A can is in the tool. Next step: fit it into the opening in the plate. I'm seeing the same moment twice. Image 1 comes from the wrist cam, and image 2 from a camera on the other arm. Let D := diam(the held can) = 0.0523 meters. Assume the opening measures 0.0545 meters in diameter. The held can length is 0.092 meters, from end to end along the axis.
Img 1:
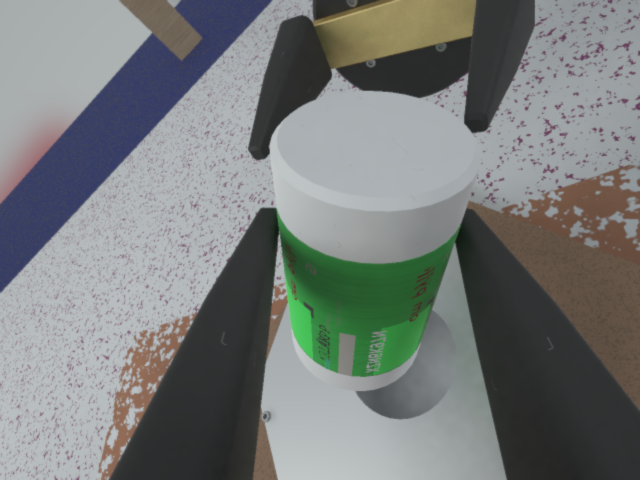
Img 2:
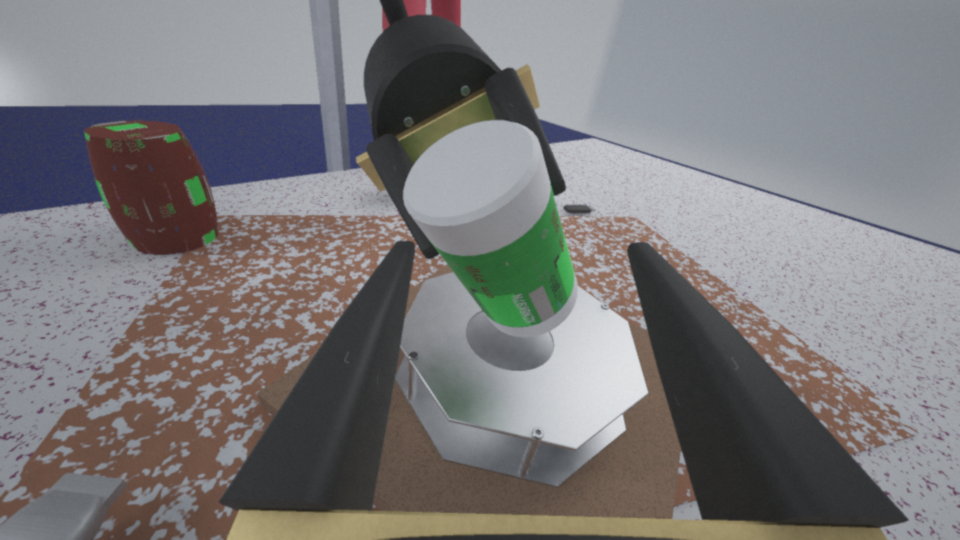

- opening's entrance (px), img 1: (397, 356)
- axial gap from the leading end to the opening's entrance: 34.0 mm
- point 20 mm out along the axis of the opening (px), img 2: (516, 310)
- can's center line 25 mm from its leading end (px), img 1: (358, 295)
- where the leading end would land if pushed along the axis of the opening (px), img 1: (389, 350)
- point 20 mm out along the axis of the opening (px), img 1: (379, 345)
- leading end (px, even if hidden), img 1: (355, 331)
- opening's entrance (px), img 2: (510, 335)

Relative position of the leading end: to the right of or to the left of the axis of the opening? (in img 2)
right

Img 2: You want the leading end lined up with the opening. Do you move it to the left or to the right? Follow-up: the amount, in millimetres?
left, 5.0 mm
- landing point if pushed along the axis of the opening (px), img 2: (517, 338)

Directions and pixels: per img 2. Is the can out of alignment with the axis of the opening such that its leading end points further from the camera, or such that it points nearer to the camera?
further

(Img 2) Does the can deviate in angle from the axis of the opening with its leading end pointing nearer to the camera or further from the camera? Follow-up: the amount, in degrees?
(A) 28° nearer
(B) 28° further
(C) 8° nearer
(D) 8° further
B
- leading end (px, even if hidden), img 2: (529, 294)

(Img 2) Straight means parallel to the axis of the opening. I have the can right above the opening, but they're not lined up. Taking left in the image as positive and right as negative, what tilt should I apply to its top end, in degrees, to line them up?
-21°

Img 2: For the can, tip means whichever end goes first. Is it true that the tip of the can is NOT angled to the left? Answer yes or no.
yes

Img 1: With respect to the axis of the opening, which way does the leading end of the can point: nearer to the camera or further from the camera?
further
